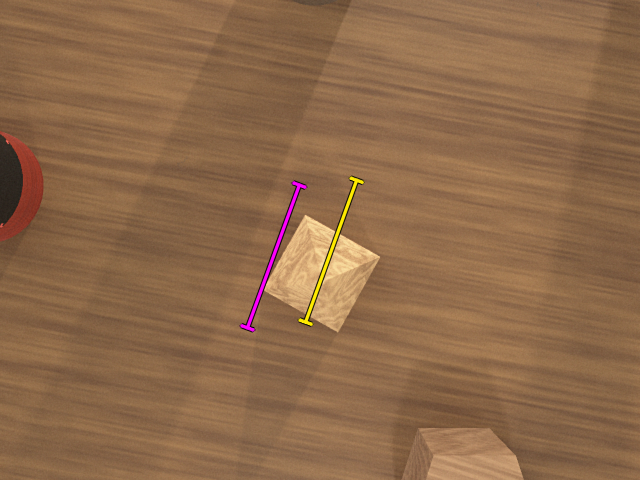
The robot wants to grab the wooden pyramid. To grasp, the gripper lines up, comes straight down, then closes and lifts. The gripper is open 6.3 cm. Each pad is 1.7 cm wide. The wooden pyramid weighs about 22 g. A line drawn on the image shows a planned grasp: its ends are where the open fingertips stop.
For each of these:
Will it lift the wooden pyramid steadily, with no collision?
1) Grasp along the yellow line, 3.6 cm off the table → Yes
